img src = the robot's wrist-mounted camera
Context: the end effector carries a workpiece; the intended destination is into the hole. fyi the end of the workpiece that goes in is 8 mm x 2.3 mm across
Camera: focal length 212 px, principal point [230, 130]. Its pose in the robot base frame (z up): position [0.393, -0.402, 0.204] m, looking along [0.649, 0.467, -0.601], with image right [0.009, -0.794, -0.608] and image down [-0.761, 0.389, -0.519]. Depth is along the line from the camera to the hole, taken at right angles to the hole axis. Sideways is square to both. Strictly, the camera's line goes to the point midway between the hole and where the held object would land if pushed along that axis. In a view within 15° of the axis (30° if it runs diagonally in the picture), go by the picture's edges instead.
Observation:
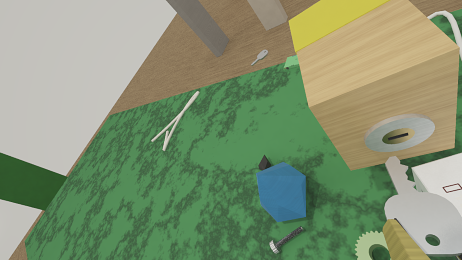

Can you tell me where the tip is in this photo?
[392, 157]

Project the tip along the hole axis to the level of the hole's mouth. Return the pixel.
[382, 136]

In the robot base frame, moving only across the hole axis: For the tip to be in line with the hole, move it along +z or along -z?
-z

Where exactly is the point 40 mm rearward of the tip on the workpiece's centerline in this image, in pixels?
[436, 251]

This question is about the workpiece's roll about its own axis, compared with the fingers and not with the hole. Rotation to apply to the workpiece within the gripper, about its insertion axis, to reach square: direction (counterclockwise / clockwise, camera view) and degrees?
clockwise, 29°

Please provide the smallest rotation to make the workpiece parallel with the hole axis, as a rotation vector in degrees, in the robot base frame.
[0, -5, 0]

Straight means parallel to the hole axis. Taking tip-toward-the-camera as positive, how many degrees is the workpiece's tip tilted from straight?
-5 degrees

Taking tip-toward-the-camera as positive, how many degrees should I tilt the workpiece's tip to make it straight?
5 degrees

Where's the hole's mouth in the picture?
[398, 136]

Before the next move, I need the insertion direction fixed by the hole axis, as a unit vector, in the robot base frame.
[1.00, -0.07, 0.00]

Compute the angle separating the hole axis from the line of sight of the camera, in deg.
60 degrees

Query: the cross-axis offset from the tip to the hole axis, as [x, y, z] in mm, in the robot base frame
[-0.4, -6.1, -3.8]

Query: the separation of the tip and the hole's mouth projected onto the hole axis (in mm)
12.5 mm
